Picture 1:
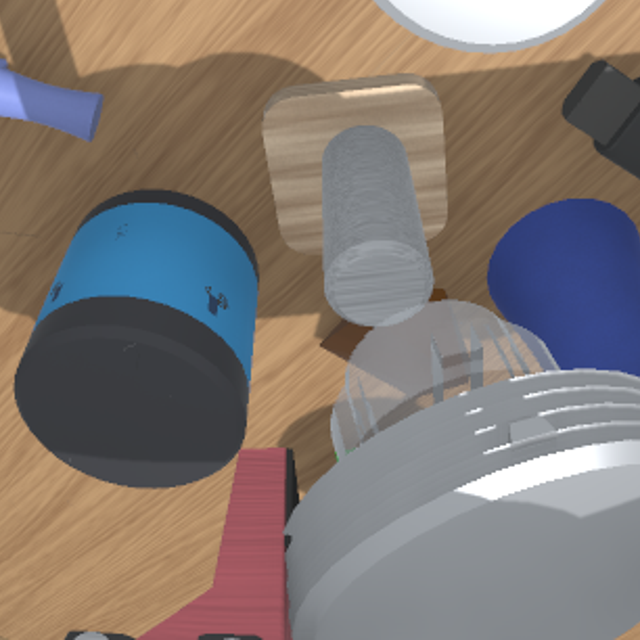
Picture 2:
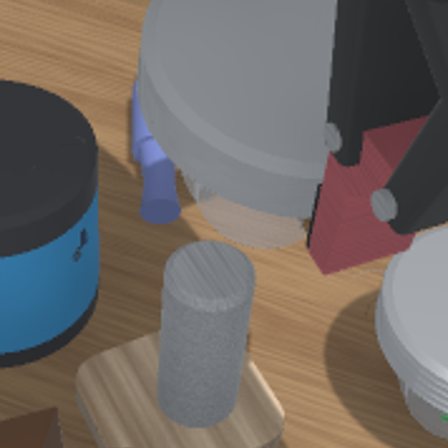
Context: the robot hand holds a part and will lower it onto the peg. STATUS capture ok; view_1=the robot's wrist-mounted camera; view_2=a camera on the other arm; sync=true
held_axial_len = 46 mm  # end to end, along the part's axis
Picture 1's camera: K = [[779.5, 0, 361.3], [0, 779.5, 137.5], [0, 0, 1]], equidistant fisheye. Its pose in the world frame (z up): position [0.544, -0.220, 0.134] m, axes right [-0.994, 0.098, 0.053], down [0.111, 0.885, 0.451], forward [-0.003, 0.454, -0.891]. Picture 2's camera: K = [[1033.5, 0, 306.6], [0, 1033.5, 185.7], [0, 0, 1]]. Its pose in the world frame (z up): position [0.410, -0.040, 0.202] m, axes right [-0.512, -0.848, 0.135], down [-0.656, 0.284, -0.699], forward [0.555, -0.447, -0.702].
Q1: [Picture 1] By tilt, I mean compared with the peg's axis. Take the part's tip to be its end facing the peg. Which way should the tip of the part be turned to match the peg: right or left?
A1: Right

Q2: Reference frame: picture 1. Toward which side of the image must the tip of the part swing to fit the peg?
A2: Right

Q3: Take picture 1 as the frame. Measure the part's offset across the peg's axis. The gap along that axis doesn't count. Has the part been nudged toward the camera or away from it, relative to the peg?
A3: Toward it
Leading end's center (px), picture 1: (429, 367)
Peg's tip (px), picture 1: (379, 291)
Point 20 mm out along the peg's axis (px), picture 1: (387, 361)
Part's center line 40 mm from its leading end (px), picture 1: (513, 568)
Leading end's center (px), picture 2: (259, 194)
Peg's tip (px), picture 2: (210, 269)
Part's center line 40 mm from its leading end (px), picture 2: (296, 68)
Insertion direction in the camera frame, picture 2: [-0.14, 0.70, 0.70]
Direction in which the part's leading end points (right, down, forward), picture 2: [-0.21, 0.59, 0.78]
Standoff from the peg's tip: 29.0 mm
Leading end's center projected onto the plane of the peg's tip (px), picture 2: (246, 280)
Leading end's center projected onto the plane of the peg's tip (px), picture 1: (410, 263)
